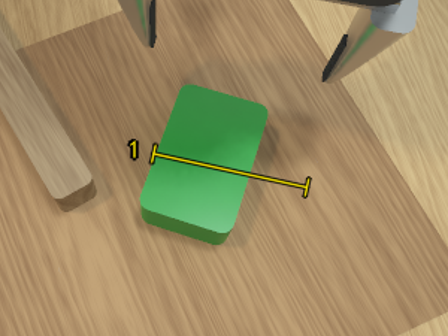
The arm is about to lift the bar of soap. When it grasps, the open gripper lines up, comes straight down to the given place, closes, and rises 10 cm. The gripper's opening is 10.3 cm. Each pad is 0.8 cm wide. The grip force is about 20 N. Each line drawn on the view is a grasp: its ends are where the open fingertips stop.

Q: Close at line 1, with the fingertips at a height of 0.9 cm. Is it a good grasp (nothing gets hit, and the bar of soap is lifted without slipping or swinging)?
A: Yes
